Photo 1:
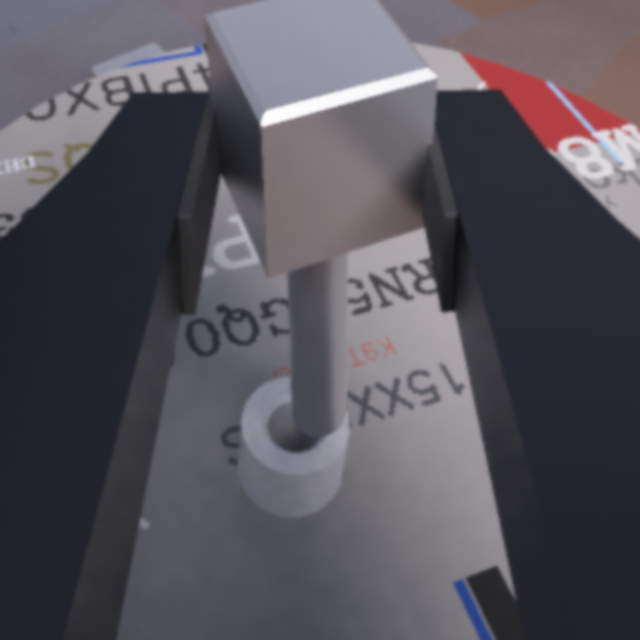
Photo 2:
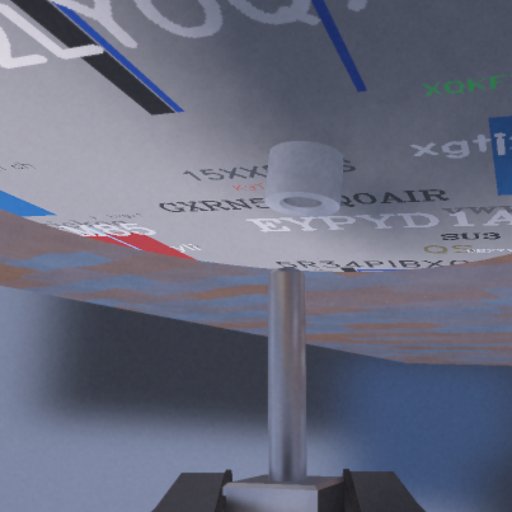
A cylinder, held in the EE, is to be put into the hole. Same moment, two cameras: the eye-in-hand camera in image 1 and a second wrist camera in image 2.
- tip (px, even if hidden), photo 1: [318, 414]
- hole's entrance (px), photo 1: [295, 423]
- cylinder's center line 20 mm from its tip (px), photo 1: [317, 260]
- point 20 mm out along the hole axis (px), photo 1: [311, 282]
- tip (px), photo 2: [286, 271]
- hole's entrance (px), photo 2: [302, 205]
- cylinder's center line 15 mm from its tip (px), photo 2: [287, 386]
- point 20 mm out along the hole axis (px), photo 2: [290, 344]
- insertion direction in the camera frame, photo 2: [0.08, -1.00, 0.04]
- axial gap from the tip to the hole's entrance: 11 mm
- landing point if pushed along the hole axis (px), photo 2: [293, 187]
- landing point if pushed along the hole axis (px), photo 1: [308, 489]
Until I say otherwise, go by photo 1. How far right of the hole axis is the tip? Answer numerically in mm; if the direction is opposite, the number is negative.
2
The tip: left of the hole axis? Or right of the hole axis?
right
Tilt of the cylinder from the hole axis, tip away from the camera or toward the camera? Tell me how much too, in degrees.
2 degrees away
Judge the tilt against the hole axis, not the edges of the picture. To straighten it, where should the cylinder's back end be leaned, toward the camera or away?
It should be leaned away from the camera.
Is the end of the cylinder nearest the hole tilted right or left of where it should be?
right
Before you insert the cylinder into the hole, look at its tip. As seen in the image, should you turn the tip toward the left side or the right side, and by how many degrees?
The left side, 5 degrees
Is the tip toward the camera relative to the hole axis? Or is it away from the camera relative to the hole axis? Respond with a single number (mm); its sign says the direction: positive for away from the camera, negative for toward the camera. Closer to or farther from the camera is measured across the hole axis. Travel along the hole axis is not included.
-7
